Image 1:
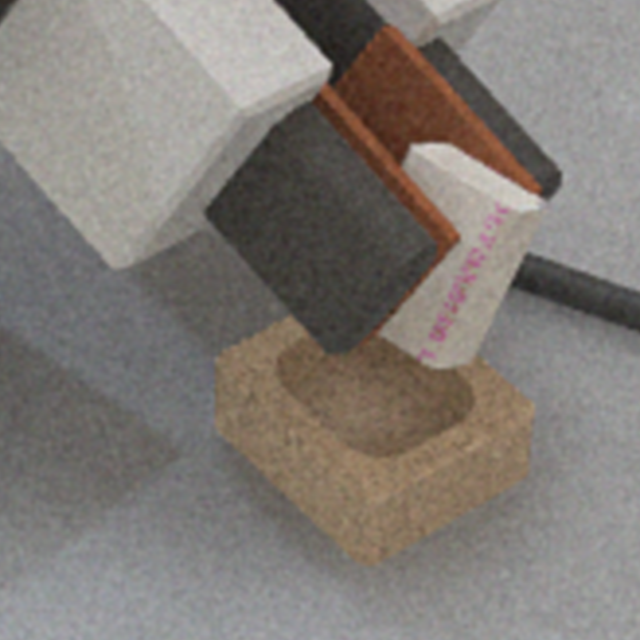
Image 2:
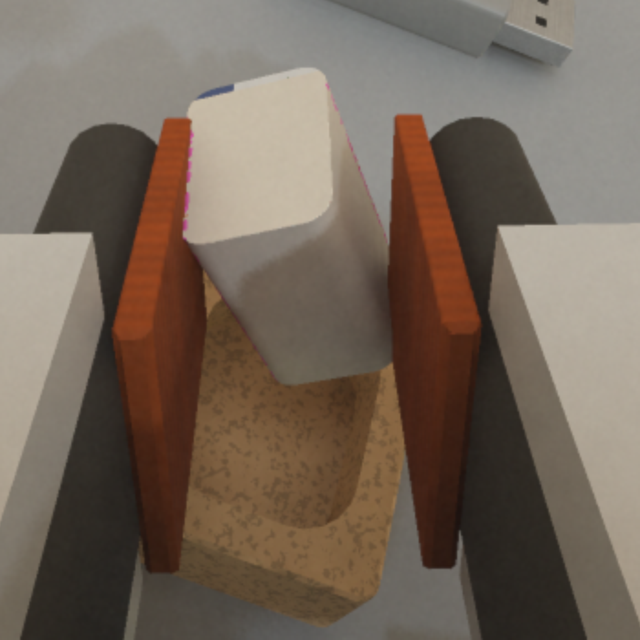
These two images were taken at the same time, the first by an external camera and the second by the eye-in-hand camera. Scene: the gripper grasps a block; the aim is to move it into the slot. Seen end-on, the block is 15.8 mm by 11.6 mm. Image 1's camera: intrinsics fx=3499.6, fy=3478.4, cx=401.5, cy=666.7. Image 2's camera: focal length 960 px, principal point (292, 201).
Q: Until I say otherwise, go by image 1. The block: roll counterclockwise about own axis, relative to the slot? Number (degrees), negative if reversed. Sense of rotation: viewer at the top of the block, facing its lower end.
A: 16
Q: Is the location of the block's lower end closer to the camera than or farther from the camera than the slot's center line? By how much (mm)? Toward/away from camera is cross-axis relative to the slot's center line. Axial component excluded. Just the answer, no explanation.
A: 3.5 mm closer
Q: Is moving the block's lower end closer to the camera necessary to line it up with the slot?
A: No
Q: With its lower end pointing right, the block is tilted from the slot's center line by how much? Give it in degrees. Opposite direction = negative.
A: -22
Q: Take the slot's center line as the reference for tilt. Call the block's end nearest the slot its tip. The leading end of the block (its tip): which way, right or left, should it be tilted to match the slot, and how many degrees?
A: Right, 22°
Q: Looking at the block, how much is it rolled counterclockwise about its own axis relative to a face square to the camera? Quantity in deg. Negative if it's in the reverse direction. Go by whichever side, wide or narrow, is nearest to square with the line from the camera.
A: -20
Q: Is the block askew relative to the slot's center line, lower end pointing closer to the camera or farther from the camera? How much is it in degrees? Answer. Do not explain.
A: 27 deg closer
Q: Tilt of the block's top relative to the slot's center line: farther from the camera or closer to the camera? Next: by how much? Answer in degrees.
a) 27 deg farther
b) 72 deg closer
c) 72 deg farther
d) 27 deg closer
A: a
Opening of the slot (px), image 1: (374, 382)
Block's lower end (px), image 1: (403, 333)
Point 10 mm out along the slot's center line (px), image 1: (378, 325)
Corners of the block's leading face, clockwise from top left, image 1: (329, 304), (372, 296), (476, 362), (436, 370)
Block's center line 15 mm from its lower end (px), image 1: (457, 224)
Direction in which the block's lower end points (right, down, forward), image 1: [-0.42, 0.83, 0.36]
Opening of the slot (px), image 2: (280, 399)
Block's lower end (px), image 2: (330, 302)
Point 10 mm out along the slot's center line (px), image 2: (310, 356)
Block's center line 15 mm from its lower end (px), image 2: (280, 202)
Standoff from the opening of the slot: 12.4 mm
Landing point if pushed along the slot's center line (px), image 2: (292, 359)
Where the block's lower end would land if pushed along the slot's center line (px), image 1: (399, 404)
